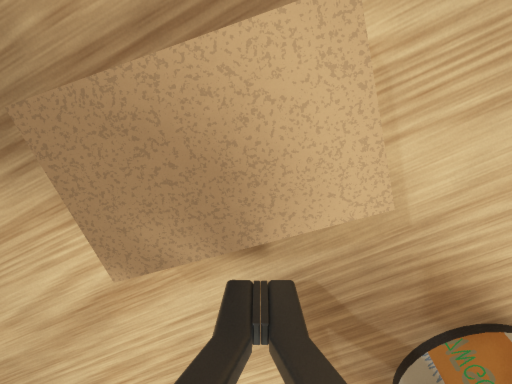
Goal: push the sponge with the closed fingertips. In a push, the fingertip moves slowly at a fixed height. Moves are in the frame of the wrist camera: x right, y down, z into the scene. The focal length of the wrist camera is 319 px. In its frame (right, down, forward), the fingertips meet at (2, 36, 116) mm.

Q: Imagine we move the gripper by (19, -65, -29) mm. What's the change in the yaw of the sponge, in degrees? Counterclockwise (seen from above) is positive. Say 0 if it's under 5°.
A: 39

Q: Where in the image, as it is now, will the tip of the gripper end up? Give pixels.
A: (332, 83)

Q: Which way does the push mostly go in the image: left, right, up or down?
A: up

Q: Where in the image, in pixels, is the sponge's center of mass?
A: (217, 148)

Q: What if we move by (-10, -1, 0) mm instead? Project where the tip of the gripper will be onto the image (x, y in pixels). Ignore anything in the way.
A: (234, 286)
